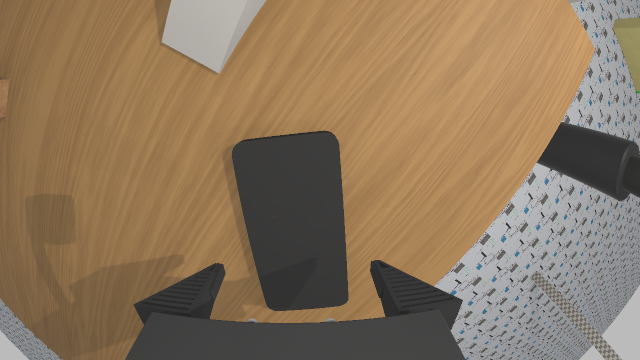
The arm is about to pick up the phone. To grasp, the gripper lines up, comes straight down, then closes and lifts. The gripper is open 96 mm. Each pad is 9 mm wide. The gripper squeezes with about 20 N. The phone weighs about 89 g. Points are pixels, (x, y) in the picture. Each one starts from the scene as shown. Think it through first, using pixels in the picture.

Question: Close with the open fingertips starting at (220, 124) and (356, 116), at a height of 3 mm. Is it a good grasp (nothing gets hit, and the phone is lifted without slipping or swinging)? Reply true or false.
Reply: Way in: clear.
Between the pads: nothing. They close 6 mm to the side of it.
Answer: false

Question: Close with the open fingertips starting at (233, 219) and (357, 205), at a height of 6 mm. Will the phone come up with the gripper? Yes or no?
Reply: Way in: clear.
The fingers overlap it by 3 mm from their tips.
Width at the pads: 74 mm
Once gripped, the pads press on it head-on.
Weight: about 89 g
Center of mass: (296, 235), 20 mm horizontally from the middle of where it's gripped
The pads can hold that.
Answer: Yes

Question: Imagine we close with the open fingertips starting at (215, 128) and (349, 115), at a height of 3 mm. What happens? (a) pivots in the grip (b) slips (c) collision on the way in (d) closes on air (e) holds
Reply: Way in: clear.
Between the pads: nothing. They close 5 mm to the side of it.
Answer: d

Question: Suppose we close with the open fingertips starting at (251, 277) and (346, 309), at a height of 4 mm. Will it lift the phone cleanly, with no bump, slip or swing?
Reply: Way in: clear.
The fingers overlap it by 6 mm from their tips.
They meet a corner or a slope.
That's too steep for friction to hold.
Answer: No.

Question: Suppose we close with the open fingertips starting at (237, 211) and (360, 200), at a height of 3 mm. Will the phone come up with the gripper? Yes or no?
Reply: Way in: clear.
The fingers overlap it by 7 mm from their tips.
Width at the pads: 74 mm
Once gripped, the pads press on it head-on.
Weight: about 89 g
Center of mass: (296, 235), 24 mm horizontally from the middle of where it's gripped
The pads can hold that.
Answer: Yes
